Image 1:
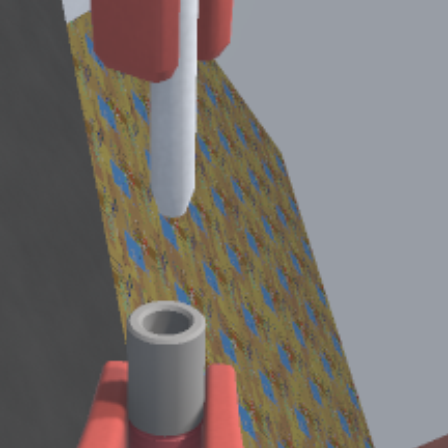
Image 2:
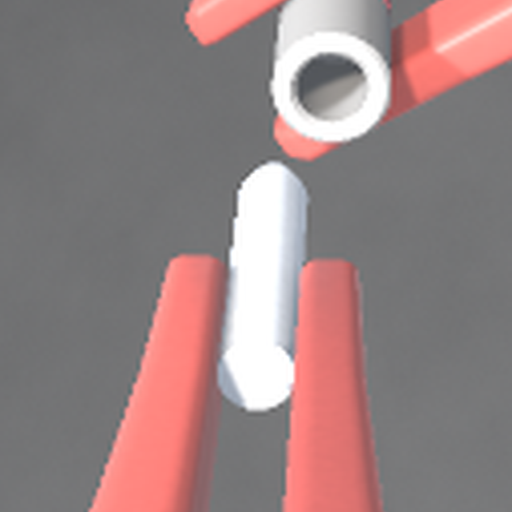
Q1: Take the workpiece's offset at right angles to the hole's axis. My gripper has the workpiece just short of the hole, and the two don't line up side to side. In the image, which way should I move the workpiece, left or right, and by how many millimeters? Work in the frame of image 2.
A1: Right, 3.7 mm
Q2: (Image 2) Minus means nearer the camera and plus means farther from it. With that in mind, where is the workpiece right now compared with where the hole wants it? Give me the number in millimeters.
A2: +2.5 mm
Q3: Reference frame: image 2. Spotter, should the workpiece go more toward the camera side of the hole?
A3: Yes
